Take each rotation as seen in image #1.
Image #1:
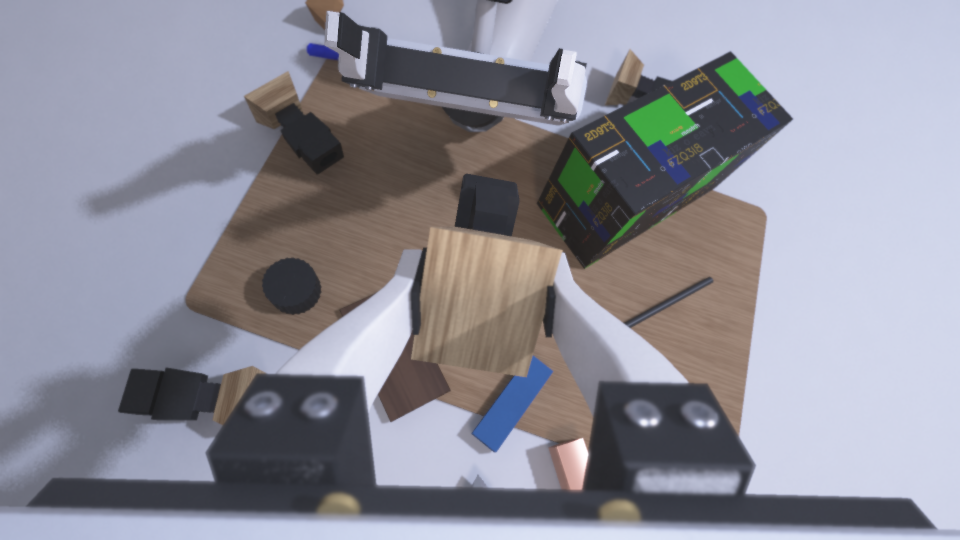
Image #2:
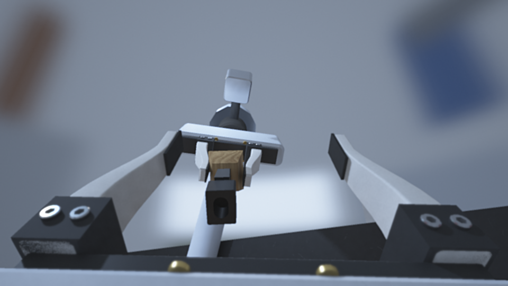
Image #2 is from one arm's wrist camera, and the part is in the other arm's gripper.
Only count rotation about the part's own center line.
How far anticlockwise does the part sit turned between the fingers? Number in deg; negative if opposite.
-9
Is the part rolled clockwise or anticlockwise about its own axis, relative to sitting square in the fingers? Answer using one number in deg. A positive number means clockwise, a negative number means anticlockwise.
9
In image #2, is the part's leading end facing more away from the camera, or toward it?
Toward
